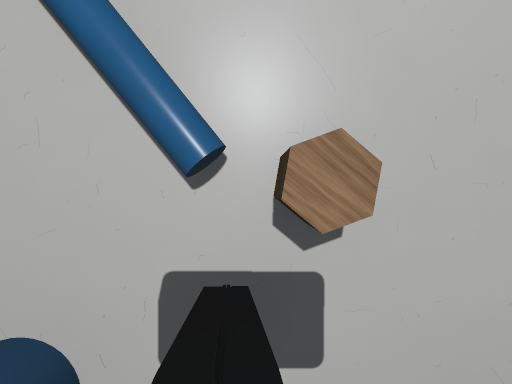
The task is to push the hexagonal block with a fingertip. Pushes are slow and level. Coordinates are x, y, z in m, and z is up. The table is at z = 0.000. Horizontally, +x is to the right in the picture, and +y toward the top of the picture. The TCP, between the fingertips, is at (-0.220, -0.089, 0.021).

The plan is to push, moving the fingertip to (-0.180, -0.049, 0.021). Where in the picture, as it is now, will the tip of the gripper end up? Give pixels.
(326, 197)

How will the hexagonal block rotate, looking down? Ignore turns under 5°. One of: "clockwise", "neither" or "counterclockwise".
counterclockwise
